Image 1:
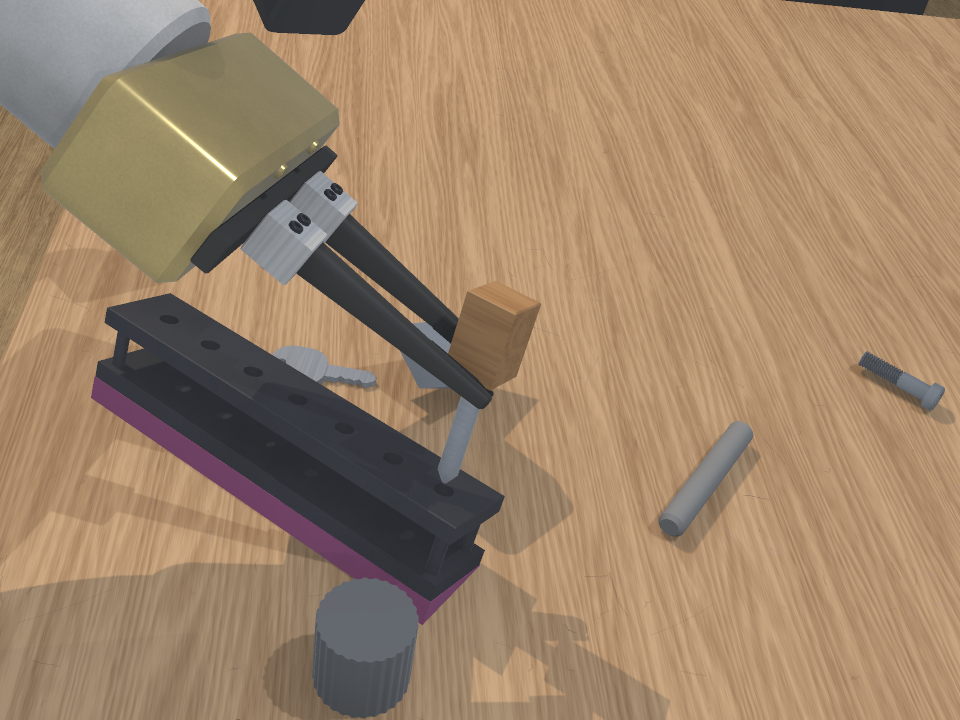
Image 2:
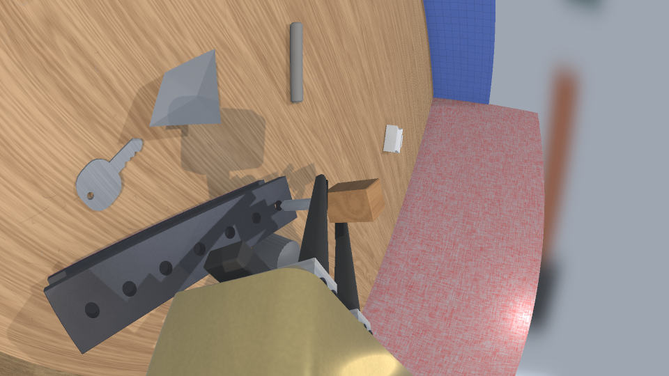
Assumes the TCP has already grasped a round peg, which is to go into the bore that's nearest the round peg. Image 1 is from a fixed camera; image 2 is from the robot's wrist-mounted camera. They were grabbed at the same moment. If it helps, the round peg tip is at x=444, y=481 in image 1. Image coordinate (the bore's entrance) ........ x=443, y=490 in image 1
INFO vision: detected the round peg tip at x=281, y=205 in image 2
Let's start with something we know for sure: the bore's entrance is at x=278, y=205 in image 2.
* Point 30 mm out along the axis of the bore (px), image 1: x=469, y=415
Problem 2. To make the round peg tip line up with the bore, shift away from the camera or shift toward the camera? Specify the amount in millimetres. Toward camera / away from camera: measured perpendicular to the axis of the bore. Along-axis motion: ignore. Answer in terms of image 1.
Toward, 0.3 mm
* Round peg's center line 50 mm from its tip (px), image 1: x=486, y=353
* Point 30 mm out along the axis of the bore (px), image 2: x=313, y=203
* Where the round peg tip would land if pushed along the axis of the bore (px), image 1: x=442, y=489
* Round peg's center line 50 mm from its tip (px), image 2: x=343, y=201
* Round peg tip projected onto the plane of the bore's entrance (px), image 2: x=278, y=206
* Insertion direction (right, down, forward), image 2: [-0.84, 0.09, 0.54]
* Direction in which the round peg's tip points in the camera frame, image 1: [-0.28, 0.87, 0.41]
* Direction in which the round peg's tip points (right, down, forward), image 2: [-0.83, 0.09, 0.55]
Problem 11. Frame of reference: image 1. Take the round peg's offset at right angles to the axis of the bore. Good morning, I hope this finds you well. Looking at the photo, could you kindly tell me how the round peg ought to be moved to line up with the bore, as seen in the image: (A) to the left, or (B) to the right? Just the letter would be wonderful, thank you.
B
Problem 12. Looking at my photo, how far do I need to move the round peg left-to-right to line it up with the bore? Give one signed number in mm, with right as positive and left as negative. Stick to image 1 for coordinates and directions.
+0.7 mm
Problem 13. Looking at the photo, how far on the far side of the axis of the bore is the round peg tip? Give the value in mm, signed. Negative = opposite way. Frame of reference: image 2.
-0.7
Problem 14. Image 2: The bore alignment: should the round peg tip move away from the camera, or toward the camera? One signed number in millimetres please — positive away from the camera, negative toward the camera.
0.7
